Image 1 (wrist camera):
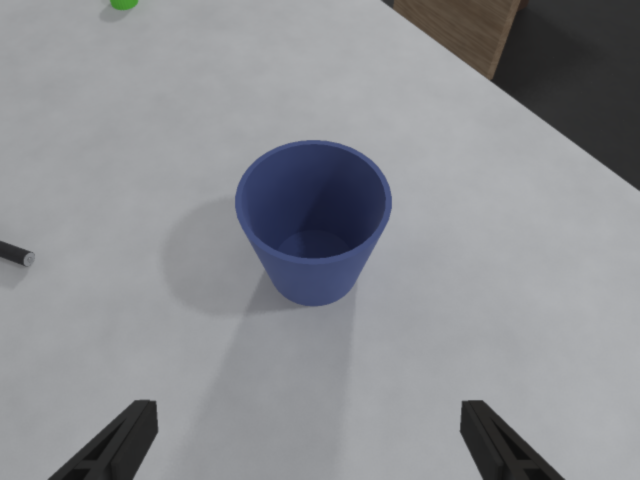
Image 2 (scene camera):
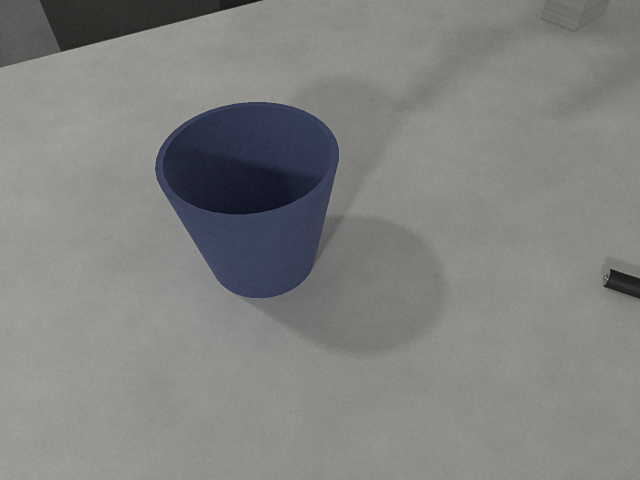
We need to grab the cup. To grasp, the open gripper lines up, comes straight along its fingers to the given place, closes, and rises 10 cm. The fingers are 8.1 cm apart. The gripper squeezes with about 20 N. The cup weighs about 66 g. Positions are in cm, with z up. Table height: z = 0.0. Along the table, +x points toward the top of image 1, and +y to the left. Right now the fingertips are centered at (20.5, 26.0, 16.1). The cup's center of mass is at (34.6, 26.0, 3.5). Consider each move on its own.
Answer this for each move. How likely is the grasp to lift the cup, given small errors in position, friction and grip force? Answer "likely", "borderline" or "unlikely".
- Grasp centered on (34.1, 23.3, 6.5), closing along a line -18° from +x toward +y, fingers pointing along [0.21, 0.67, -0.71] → borderline
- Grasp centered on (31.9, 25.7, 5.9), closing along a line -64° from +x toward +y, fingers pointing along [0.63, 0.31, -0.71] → unlikely
